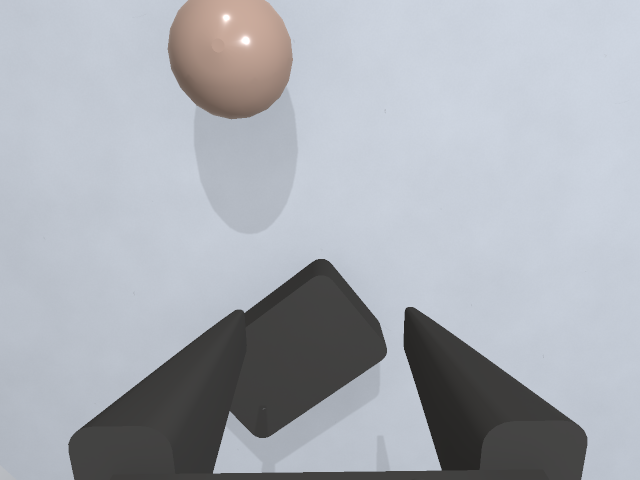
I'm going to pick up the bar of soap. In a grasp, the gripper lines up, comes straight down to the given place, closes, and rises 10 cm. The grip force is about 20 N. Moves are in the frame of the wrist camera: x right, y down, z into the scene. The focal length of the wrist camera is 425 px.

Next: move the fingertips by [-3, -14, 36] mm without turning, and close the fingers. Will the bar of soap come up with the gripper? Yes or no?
No
